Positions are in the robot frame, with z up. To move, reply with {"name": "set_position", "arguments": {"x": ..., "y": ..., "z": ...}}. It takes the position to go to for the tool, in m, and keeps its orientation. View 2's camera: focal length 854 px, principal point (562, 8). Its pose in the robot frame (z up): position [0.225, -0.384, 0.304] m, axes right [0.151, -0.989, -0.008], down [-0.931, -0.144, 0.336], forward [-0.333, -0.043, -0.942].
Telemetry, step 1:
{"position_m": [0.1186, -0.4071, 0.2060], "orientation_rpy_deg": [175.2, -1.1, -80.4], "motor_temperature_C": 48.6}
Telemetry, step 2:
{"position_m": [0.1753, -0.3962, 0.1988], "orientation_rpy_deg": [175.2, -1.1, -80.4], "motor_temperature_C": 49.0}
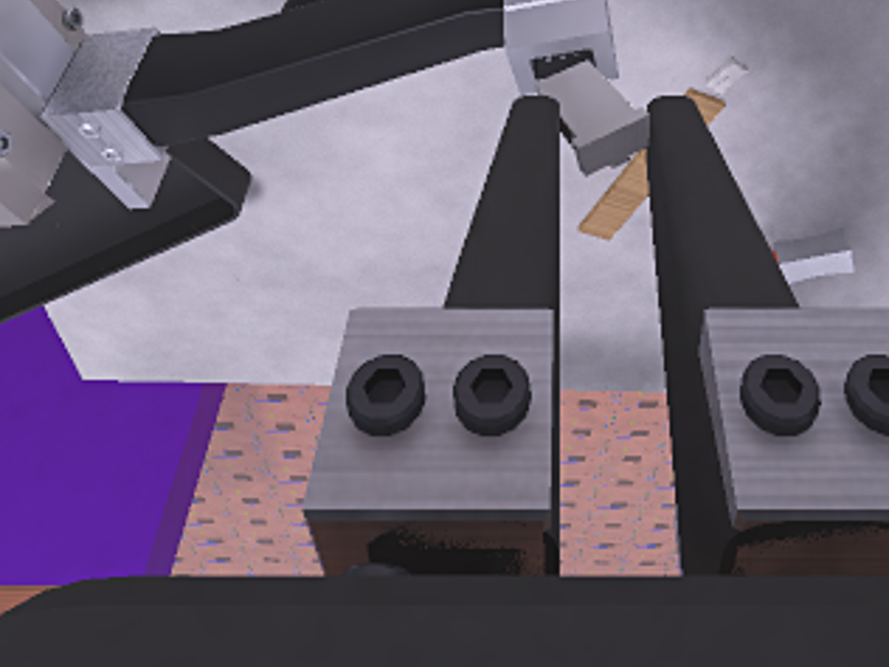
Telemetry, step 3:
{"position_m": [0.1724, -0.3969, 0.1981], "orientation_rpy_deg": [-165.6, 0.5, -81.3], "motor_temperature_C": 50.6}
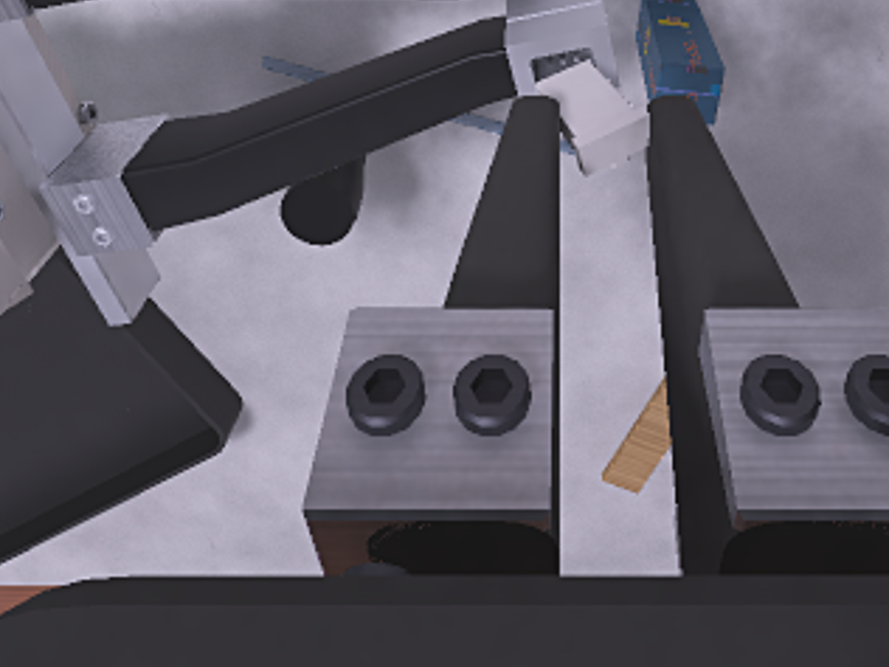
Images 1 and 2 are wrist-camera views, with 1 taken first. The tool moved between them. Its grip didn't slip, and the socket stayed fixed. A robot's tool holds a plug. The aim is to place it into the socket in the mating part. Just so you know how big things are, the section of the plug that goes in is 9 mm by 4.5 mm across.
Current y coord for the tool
-0.3969
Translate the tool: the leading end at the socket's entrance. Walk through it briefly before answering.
Now at [0.1724, -0.3969, 0.1981]
Move by [0.0017, 0.0004, -0.0016]
x: 0.1724 + 0.0017 = 0.1741
y: -0.3969 + 0.0004 = -0.3965
z: 0.1981 - 0.0016 = 0.1965
Answer: {"name": "set_position", "arguments": {"x": 0.1741, "y": -0.3965, "z": 0.1965}}
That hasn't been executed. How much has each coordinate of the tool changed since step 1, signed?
[0.0538, 0.0102, -0.0079]
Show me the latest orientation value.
[-165.6, 0.5, -81.3]
